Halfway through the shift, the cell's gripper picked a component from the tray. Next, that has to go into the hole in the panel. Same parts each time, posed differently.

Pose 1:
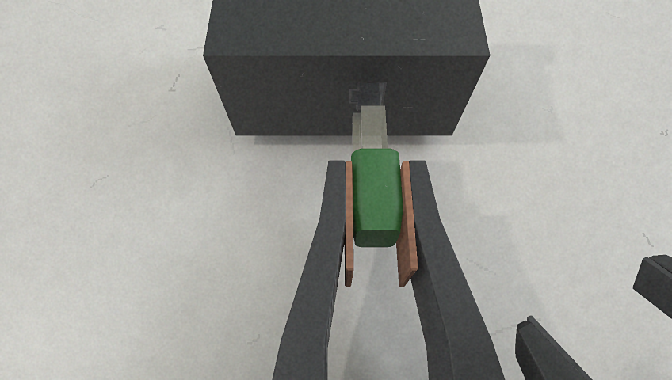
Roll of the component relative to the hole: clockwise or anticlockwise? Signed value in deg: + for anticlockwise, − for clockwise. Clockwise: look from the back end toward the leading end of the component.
0
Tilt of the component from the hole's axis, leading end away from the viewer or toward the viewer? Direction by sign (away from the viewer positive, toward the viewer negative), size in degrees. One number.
0
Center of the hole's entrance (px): (370, 96)
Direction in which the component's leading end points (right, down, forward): [0.00, -0.91, 0.42]
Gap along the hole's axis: 7.5 mm

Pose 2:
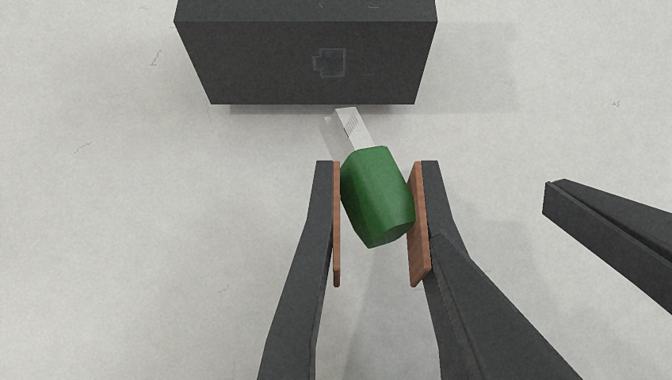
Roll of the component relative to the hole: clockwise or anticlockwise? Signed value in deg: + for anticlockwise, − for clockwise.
-21
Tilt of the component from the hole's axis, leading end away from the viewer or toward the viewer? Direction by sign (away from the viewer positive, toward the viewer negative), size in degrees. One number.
-2
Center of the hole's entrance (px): (332, 63)
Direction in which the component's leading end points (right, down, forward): [-0.38, -0.85, 0.36]
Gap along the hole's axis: 24.1 mm

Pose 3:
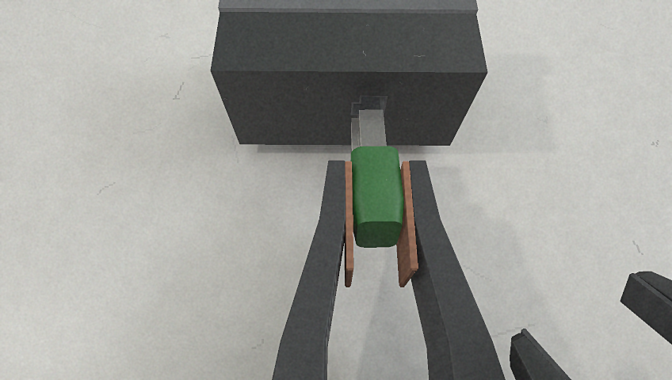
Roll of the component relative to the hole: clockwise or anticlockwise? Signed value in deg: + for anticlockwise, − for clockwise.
1
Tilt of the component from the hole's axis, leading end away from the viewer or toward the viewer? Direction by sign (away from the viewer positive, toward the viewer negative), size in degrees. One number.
8
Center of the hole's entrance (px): (371, 108)
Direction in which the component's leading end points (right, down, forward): [-0.01, -0.84, 0.54]
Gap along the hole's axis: 6.5 mm

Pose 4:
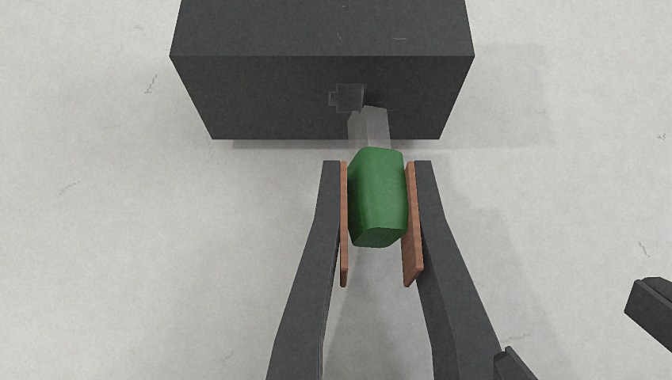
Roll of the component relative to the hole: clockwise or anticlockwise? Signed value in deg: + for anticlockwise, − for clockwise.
-17
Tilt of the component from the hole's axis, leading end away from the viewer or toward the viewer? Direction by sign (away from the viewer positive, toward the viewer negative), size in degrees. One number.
1
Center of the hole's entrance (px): (350, 98)
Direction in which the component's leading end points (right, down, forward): [-0.04, -0.89, 0.44]
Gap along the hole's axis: 2.7 mm
